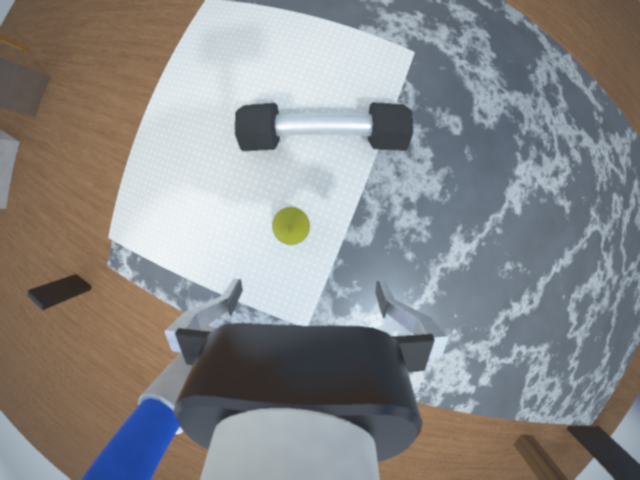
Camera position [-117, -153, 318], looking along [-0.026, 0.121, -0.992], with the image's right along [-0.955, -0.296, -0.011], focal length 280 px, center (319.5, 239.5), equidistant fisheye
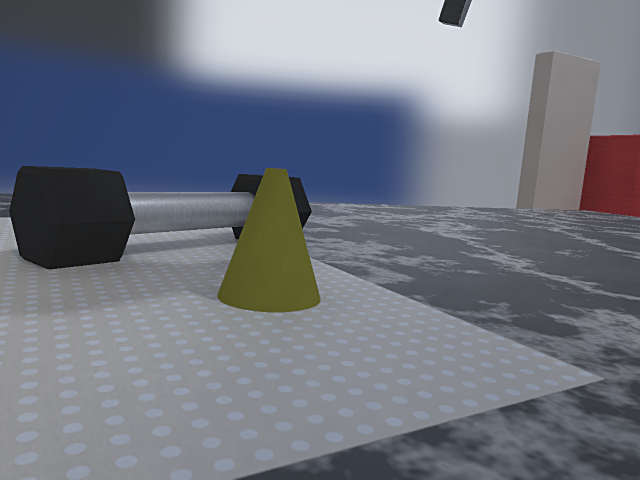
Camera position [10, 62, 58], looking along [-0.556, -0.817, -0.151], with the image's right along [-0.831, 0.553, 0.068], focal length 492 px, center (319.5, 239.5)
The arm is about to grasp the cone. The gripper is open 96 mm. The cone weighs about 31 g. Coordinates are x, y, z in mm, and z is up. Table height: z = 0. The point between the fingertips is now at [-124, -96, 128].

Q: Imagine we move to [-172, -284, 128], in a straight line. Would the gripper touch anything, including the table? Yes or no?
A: No

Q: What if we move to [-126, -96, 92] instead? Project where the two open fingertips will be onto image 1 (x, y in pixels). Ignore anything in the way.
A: [256, 273] and [370, 275]

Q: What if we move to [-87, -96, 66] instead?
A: [224, 254] and [325, 256]

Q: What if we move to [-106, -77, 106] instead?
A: [224, 291] and [341, 294]

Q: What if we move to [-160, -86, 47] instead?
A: [296, 282] and [390, 283]
